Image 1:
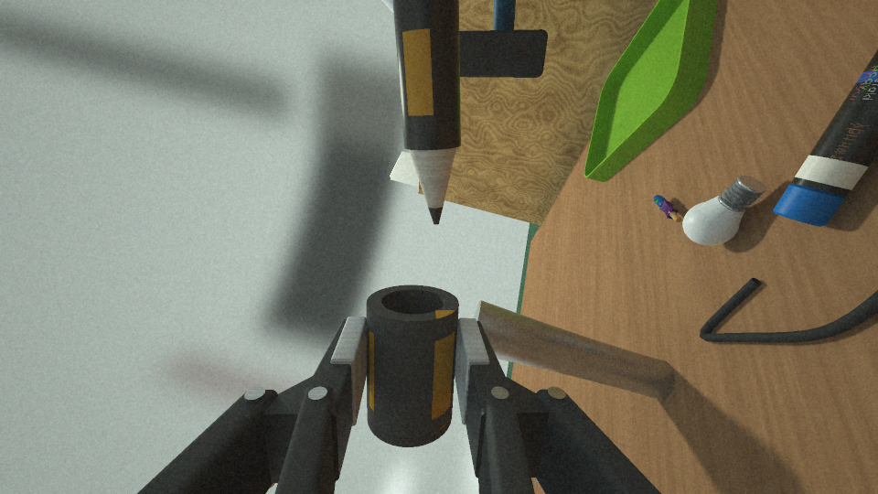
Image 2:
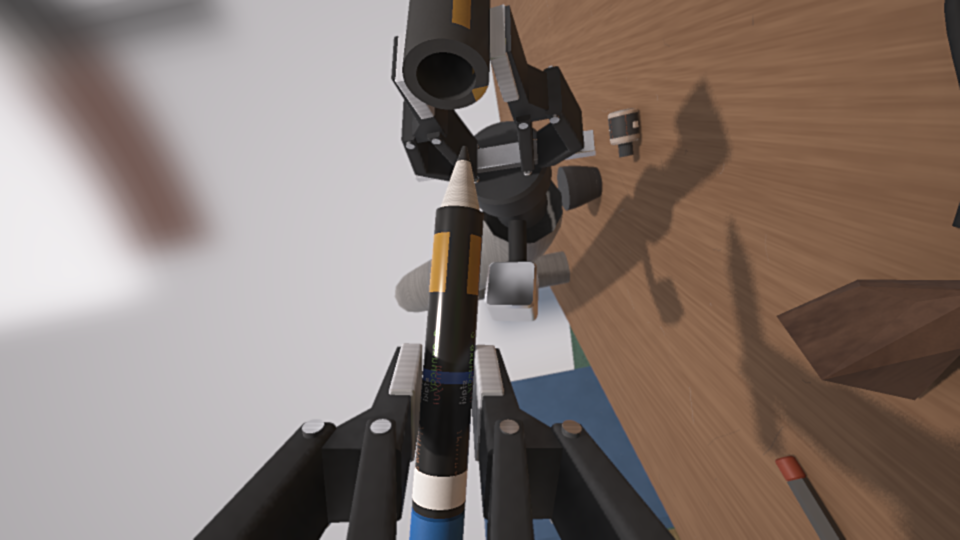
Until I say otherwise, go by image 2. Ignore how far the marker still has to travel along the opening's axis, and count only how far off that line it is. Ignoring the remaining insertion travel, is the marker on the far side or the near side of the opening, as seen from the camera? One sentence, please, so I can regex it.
It is on the far side.
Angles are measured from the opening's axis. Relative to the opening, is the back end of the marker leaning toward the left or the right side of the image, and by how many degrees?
Toward the left side, 2 degrees
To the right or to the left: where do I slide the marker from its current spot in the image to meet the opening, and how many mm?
To the left, 8.3 mm
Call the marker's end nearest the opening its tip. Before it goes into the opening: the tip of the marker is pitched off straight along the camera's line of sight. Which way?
Toward the lens
